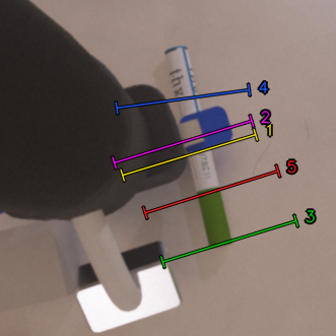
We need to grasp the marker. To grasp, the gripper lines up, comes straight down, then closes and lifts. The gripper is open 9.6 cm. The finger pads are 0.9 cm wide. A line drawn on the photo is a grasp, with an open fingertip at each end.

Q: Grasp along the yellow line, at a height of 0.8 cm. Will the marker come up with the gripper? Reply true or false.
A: true
